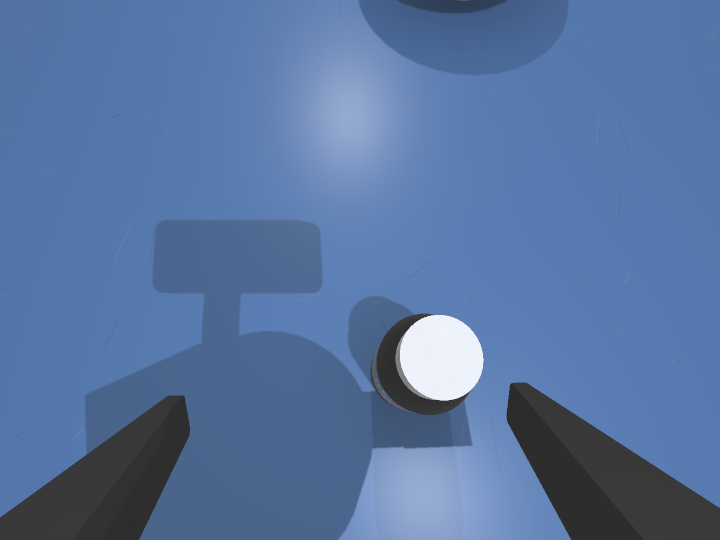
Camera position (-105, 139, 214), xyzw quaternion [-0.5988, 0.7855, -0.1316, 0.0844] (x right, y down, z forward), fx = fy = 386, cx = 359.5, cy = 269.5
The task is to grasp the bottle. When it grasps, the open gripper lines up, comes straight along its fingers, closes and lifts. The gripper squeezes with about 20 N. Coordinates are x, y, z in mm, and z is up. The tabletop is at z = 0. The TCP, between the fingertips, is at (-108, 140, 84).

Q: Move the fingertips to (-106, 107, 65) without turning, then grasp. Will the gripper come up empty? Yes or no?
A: No

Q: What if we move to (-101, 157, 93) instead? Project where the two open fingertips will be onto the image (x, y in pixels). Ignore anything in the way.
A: (111, 406) and (456, 393)

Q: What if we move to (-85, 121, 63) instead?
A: (249, 334) and (507, 326)

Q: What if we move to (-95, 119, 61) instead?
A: (260, 360) and (520, 351)
